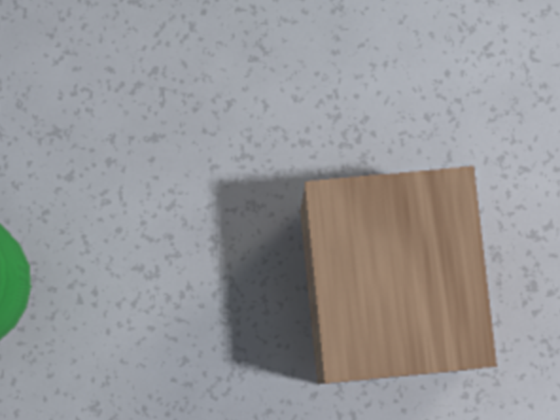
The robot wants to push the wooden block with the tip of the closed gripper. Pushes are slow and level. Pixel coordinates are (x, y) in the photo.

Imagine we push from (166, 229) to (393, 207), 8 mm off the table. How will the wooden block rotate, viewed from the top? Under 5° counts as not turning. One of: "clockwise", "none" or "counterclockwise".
clockwise

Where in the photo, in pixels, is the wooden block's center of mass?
(390, 282)

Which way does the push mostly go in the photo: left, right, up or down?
right
